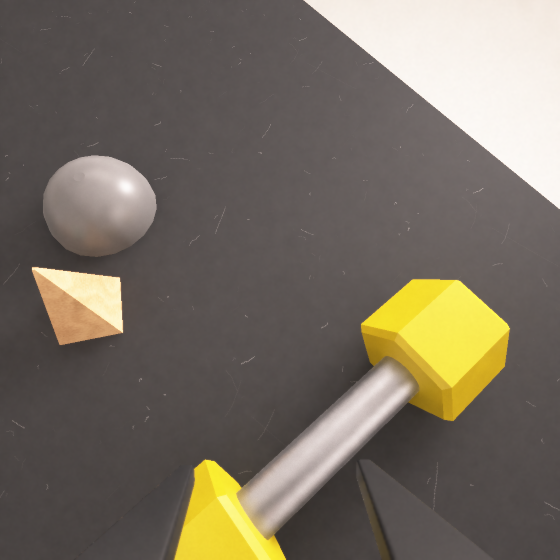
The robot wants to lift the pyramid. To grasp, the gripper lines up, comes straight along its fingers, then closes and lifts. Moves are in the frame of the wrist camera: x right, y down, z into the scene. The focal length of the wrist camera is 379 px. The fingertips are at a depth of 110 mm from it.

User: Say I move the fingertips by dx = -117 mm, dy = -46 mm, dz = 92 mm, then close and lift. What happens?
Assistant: It slips out as the fingers close.

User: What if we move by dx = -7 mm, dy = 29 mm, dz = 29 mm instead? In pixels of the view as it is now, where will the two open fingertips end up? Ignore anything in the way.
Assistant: (194, 511) and (322, 506)

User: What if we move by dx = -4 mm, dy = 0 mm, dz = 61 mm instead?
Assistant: (215, 404) and (319, 401)
